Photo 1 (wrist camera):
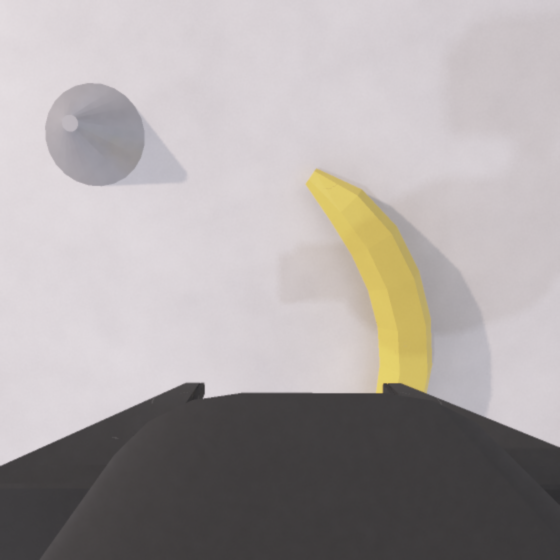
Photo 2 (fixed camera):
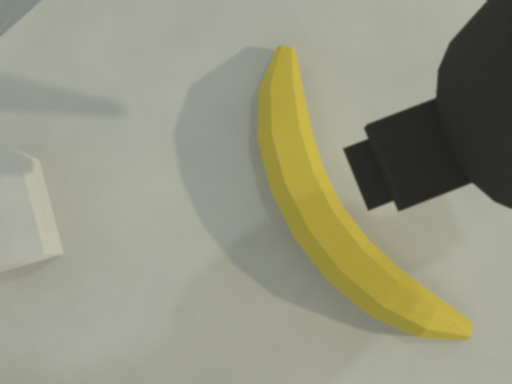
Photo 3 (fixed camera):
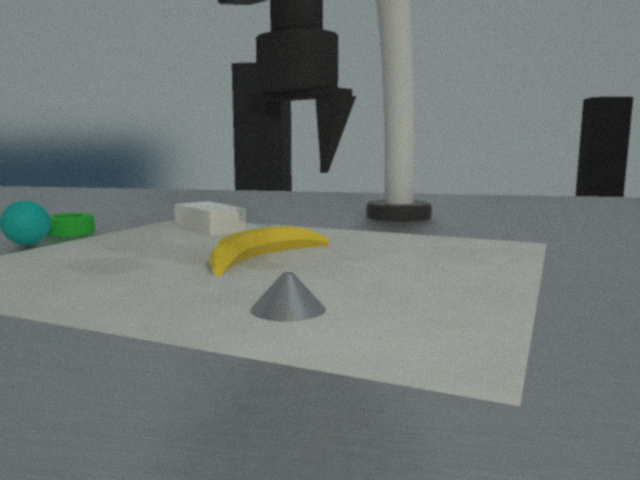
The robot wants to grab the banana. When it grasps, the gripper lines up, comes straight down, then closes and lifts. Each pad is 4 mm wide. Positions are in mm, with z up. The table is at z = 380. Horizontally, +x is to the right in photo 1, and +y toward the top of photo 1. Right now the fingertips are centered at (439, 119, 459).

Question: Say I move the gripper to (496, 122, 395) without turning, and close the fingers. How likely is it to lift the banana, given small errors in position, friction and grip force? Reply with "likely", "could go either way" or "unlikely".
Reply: could go either way
